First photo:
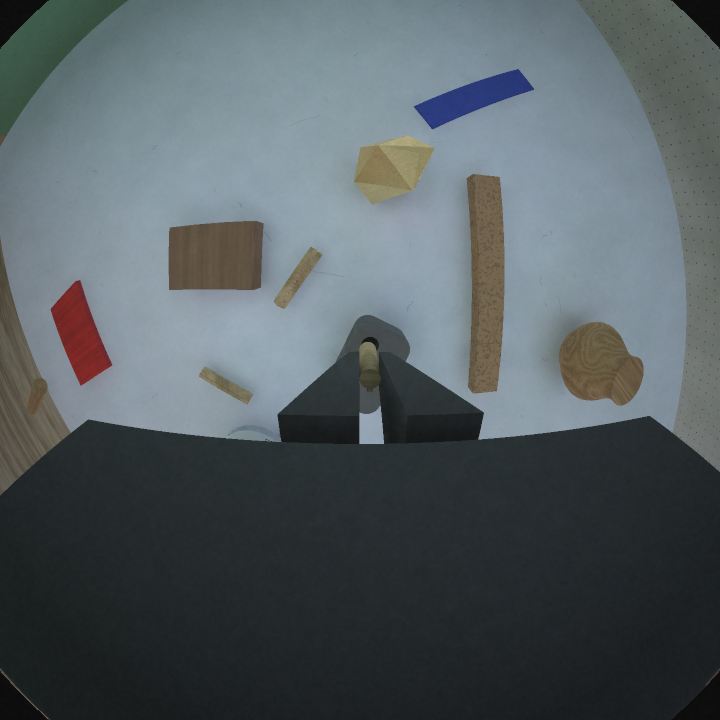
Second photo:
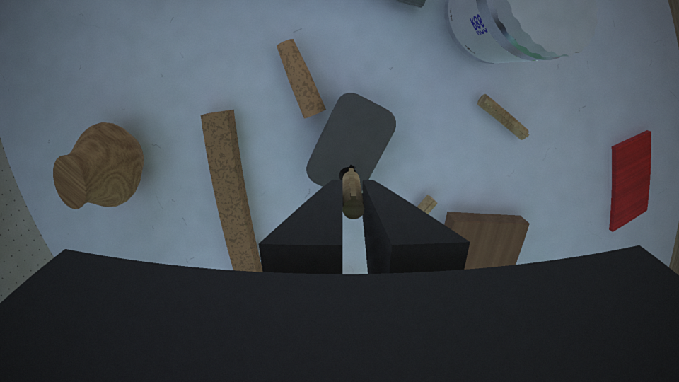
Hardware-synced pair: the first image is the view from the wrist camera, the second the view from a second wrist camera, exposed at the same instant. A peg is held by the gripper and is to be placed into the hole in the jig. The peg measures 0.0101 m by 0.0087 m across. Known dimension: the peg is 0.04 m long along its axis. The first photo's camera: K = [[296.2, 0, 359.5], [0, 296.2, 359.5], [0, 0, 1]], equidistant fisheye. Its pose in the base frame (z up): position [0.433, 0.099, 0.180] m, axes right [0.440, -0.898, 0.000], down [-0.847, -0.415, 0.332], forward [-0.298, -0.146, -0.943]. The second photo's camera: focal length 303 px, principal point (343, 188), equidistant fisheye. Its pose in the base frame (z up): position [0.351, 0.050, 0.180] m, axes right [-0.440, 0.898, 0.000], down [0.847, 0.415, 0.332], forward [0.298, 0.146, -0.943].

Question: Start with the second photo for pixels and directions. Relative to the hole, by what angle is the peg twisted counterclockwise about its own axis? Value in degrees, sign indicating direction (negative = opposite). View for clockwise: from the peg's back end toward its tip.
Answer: 26

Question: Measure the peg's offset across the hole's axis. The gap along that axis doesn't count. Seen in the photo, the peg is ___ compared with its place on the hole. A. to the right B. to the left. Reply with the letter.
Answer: A

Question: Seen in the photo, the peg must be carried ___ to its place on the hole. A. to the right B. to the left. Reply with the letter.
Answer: B

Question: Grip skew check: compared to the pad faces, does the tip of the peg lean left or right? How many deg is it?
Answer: 0°

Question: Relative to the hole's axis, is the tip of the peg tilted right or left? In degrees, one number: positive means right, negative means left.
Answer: 0

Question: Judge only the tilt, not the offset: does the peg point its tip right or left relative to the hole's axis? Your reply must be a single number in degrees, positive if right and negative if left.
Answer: 0
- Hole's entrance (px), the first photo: (370, 345)
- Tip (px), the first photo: (367, 349)
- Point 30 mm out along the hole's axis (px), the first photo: (372, 364)
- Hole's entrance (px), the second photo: (348, 175)
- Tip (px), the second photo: (351, 179)
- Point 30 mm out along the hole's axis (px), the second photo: (349, 195)
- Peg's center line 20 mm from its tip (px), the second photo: (352, 192)
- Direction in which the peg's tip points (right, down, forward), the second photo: [0.00, -0.33, 0.94]
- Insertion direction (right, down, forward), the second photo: [0.00, -0.33, 0.94]
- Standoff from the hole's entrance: 7.1 mm
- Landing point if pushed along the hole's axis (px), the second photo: (350, 175)
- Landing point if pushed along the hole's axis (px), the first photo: (367, 345)
